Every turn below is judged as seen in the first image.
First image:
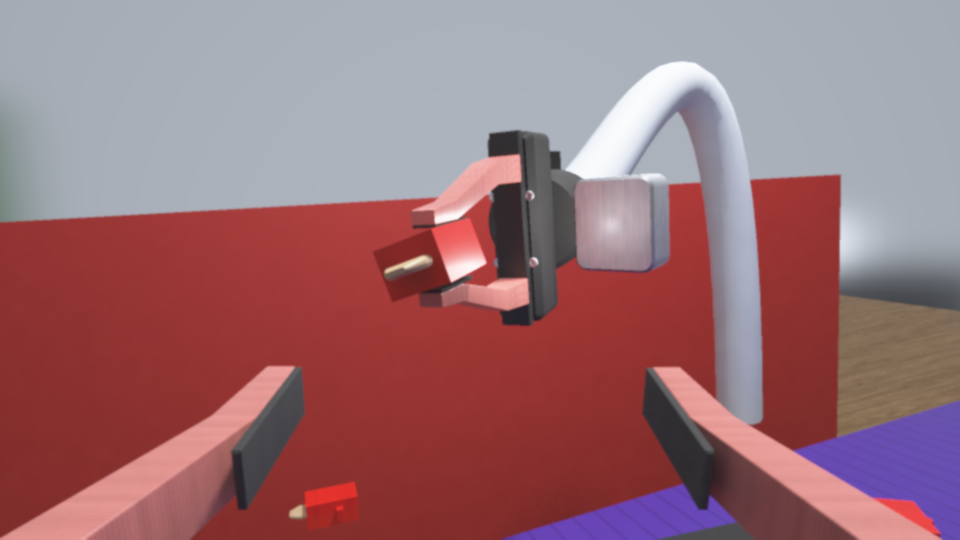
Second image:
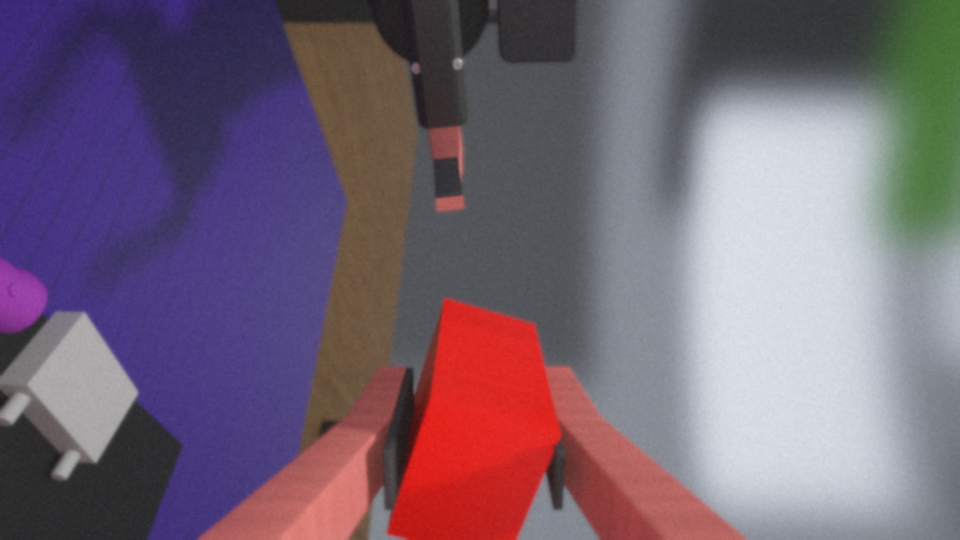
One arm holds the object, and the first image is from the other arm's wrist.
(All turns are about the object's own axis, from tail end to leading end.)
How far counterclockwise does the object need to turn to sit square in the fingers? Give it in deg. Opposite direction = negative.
-17
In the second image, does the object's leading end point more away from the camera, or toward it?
away
